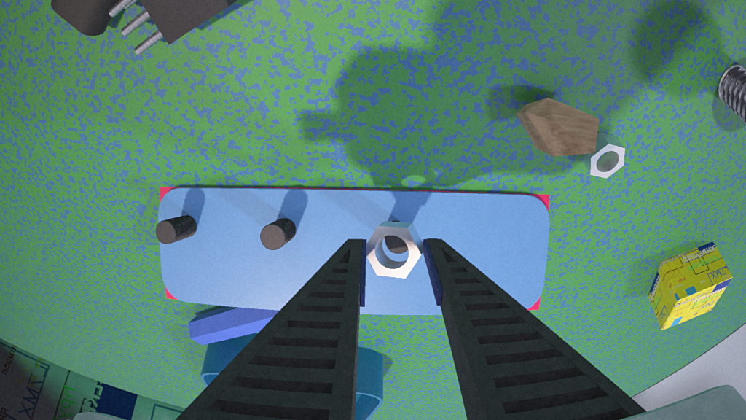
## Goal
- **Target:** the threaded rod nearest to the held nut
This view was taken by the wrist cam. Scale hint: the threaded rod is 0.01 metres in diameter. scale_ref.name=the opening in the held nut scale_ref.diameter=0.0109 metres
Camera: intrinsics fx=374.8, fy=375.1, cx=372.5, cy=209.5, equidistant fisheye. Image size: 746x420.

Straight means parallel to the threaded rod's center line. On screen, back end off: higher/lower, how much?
Lower, 4°

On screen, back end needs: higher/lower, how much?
Higher, 4°

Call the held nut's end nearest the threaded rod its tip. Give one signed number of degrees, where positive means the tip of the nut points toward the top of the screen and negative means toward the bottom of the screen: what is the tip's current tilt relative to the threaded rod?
4

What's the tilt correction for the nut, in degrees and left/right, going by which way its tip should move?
18° left

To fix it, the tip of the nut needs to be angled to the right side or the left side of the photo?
It needs to be angled to the left side.

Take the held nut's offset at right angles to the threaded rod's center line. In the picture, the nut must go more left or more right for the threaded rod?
More right

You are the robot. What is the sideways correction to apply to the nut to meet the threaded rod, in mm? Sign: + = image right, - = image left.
+1 mm

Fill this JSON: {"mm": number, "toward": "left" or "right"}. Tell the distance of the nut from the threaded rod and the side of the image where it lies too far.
{"mm": 1, "toward": "left"}
